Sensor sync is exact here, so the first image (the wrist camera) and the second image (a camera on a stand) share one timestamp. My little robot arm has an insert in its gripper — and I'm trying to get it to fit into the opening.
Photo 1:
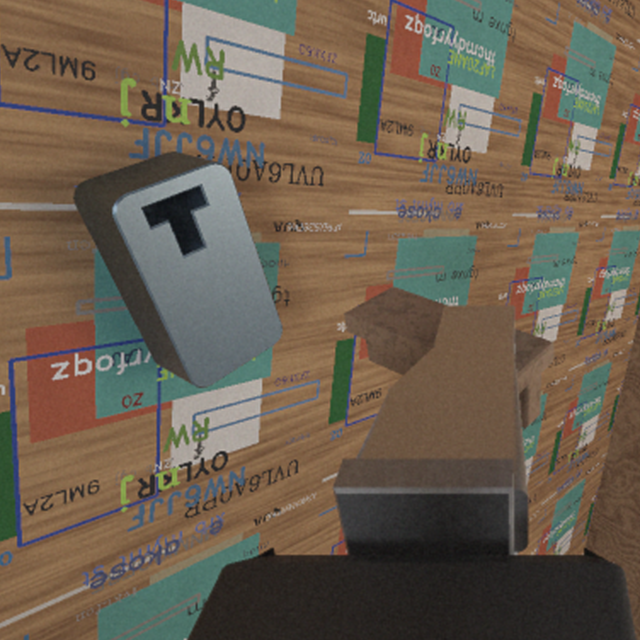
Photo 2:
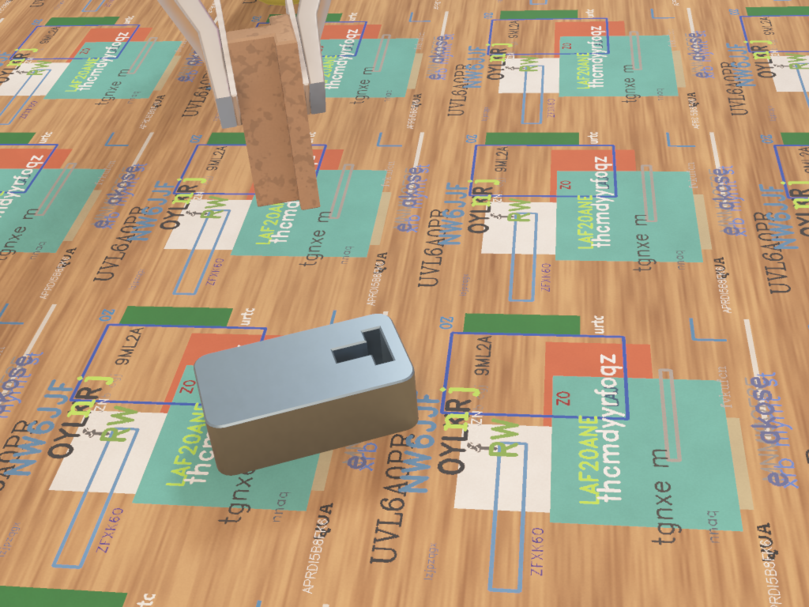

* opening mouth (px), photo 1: [184, 224]
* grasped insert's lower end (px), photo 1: [372, 327]
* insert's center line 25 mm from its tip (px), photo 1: [431, 350]
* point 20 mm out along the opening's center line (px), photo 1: [217, 236]
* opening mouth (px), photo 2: [360, 349]
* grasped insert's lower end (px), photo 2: [286, 197]
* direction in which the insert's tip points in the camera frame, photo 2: [0.07, 0.78, 0.63]
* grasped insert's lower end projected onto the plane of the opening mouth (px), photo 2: [315, 371]
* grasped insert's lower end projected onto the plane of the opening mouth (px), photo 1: [219, 266]

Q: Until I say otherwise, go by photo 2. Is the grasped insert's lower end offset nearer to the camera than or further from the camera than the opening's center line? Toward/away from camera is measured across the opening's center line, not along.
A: nearer

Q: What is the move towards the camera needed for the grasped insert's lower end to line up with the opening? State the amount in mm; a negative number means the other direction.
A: -9.4

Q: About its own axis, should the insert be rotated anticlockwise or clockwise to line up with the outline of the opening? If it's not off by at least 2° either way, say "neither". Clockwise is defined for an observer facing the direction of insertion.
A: anticlockwise

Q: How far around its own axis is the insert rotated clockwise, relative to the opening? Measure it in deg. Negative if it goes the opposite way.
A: 5

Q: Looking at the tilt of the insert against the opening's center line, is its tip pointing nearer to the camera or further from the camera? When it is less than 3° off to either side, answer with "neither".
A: neither

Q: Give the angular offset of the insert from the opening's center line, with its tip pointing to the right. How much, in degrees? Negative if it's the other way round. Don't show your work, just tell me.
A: 0

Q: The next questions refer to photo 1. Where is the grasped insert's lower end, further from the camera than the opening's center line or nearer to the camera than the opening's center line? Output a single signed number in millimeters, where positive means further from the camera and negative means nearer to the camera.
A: 19.0
